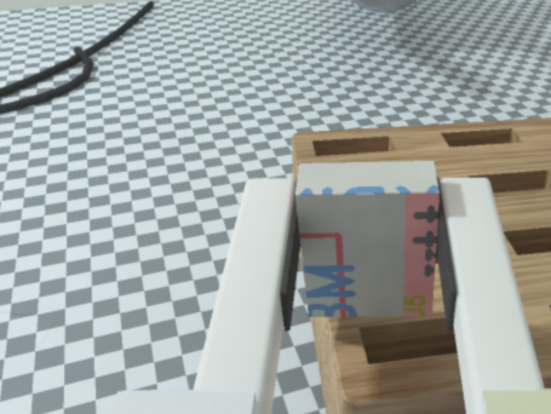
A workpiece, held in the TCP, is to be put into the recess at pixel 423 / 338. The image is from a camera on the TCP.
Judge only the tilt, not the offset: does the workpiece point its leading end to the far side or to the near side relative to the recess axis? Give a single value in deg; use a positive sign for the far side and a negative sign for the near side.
+6
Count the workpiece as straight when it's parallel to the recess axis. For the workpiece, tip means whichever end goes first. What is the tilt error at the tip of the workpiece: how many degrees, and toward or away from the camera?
6° away from the camera
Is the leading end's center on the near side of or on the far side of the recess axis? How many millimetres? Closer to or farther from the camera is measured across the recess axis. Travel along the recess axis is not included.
4.0 mm to the far side
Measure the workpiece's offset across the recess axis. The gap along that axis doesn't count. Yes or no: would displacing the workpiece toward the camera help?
Yes
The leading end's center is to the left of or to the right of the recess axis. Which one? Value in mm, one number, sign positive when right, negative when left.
-15.6
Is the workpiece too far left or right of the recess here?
left
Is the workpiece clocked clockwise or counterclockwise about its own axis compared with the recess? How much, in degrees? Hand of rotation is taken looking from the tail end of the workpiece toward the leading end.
11° clockwise
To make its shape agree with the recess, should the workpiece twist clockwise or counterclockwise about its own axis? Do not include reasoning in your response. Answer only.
Counterclockwise
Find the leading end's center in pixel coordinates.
(370, 299)
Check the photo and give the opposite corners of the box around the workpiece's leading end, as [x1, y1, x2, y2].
[308, 281, 432, 318]
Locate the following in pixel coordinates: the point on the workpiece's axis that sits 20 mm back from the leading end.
(368, 246)
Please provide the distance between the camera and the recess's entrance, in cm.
18.3 cm
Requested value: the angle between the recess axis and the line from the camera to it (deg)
44
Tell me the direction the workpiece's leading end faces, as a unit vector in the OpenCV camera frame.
[0.02, 0.82, 0.57]
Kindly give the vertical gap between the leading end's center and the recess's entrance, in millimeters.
8.4
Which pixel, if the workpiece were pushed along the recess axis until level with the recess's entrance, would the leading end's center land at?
(369, 321)
